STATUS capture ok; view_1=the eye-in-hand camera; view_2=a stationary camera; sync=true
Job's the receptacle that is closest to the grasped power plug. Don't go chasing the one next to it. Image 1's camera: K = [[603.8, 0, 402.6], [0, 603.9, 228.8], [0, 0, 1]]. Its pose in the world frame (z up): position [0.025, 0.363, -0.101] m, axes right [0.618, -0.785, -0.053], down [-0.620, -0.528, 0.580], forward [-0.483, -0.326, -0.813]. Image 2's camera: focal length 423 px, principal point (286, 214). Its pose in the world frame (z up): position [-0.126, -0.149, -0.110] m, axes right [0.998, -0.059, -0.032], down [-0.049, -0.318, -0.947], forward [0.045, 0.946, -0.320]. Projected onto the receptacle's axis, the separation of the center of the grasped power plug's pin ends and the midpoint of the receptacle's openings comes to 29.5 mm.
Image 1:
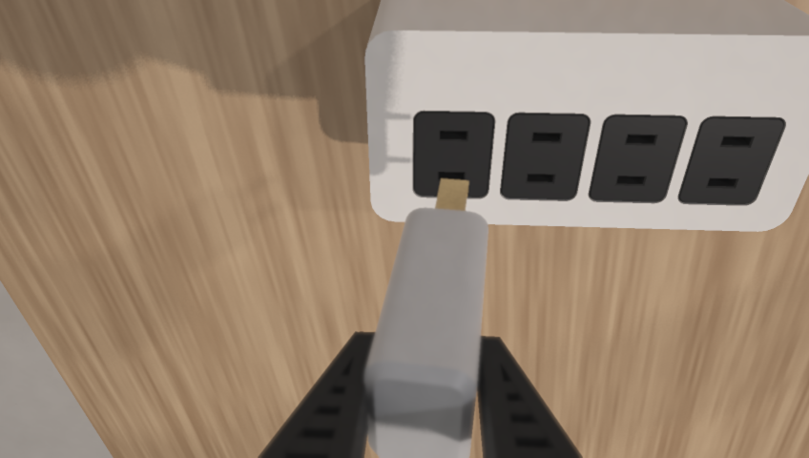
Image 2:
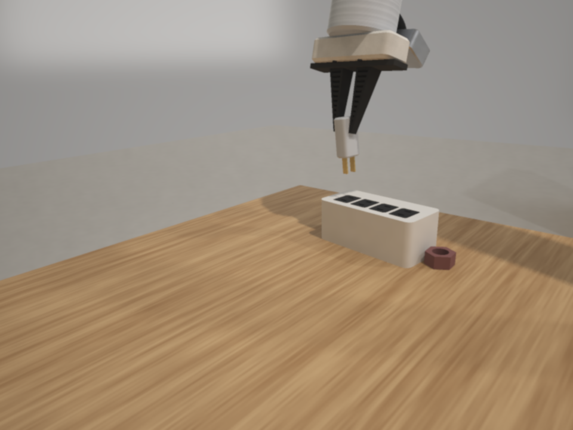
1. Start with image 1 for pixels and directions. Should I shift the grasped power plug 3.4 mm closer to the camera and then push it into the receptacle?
Not yet. That move goes the wrong way. Swing the grasped power plug's tail end 6° right, pivoting on its tip. Shift the grasped power plug 3.4 mm farther from the camera. Then guide it straight in.

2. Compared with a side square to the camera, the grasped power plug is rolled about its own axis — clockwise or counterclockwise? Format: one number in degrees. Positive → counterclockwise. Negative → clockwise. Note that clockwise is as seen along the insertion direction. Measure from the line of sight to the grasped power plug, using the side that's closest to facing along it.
5

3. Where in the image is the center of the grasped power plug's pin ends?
(453, 204)

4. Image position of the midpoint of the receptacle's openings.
(452, 156)

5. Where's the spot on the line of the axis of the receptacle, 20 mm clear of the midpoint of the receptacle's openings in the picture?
(453, 195)

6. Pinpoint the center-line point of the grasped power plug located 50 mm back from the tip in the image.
(426, 369)

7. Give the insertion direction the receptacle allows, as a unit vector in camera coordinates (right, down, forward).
[0.05, -0.58, 0.81]

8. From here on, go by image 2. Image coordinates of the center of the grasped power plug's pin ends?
(349, 172)

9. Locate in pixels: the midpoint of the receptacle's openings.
(347, 198)

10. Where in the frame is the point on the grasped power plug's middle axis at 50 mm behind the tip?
(346, 127)

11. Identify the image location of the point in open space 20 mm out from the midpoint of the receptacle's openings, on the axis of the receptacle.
(347, 181)

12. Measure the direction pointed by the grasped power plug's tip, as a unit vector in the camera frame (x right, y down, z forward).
[0.11, 0.96, 0.25]

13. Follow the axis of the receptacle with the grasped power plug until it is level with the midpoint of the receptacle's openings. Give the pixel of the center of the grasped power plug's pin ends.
(349, 198)

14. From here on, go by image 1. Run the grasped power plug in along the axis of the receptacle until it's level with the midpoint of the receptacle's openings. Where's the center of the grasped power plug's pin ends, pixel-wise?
(452, 145)

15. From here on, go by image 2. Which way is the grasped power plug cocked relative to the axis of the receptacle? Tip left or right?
Right
